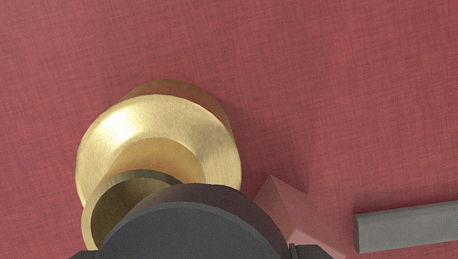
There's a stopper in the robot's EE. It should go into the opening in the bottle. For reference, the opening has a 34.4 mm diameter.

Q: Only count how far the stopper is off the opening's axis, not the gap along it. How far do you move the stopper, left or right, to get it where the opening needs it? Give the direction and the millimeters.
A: 24 mm left
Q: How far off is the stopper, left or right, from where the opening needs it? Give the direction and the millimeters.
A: 24 mm right
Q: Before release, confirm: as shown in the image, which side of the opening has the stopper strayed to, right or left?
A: Right
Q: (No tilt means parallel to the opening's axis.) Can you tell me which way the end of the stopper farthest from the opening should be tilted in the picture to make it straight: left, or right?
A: Right
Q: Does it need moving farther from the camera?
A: Yes.
